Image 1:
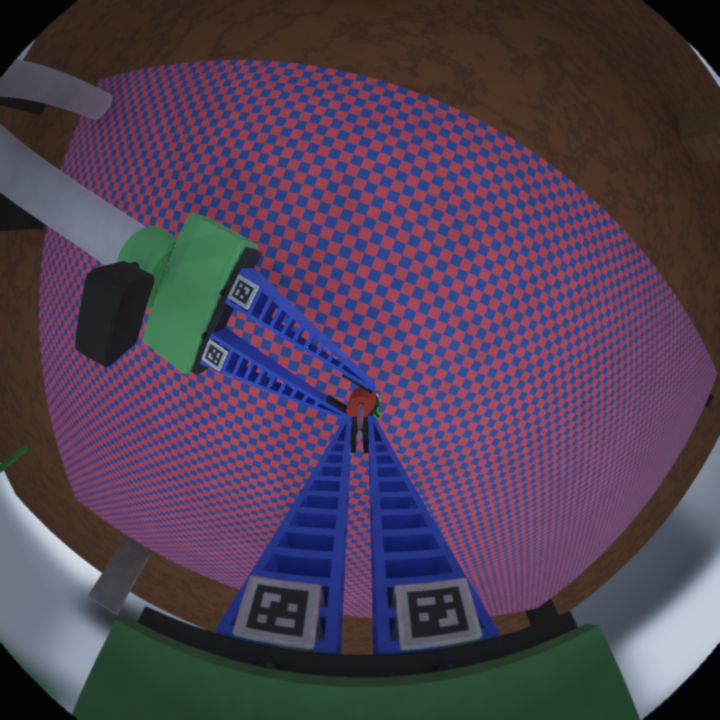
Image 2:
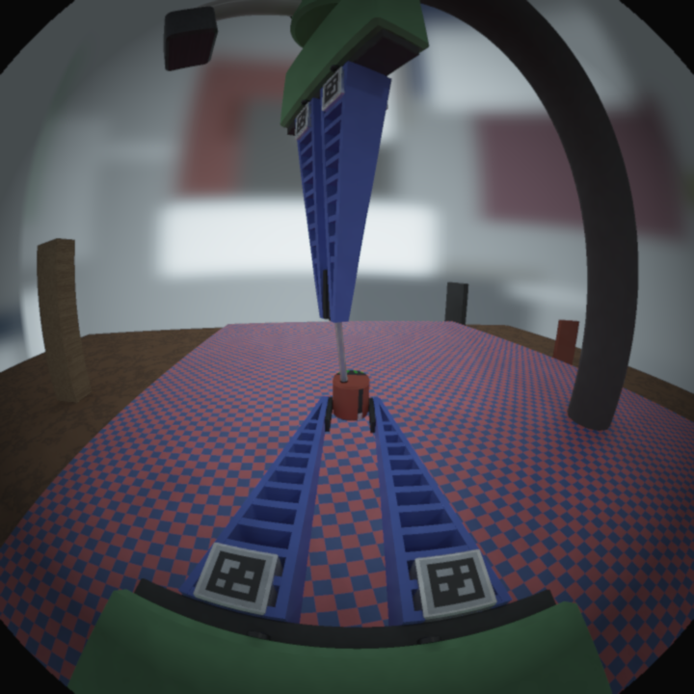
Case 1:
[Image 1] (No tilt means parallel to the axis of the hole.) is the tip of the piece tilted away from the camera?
yes
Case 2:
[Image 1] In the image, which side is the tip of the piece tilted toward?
Left
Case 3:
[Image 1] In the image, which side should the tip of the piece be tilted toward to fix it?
Right
